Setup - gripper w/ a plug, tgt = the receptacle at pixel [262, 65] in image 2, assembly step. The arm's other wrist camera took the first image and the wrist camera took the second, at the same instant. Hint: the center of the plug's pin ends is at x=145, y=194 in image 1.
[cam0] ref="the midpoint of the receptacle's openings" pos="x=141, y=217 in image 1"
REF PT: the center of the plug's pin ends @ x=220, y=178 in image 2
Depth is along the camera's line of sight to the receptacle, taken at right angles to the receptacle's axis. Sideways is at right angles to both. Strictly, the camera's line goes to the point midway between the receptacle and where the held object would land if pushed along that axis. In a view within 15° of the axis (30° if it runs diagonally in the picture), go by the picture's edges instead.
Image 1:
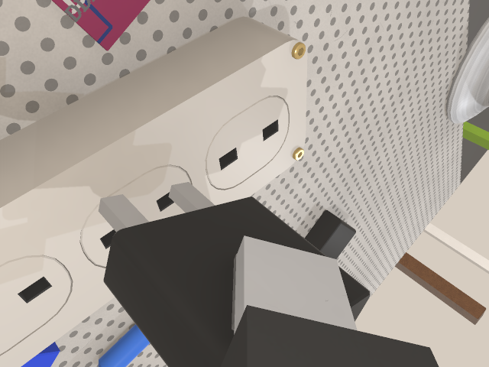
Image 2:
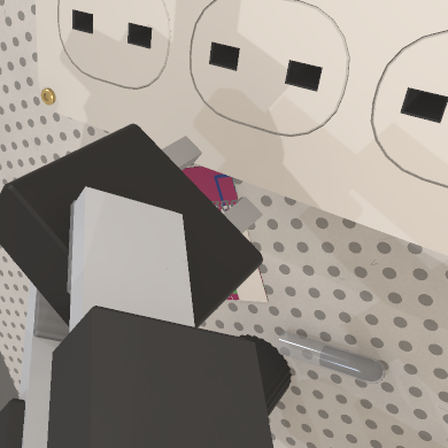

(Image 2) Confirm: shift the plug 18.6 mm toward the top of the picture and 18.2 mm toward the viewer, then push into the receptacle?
Not yet. Twist the plug 29° anticlockwise, as seen from its rear end. Then make that move, and guide it straight in.
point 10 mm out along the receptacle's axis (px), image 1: x=158, y=234
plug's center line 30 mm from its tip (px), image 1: x=214, y=262
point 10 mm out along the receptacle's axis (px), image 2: x=243, y=75
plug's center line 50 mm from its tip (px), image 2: x=96, y=265
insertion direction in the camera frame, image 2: [0.63, -0.39, 0.67]
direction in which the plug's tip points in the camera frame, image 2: [0.64, -0.37, 0.68]
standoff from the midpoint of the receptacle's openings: 16.1 mm
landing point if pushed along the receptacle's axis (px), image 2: x=249, y=156
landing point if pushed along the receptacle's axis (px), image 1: x=116, y=165
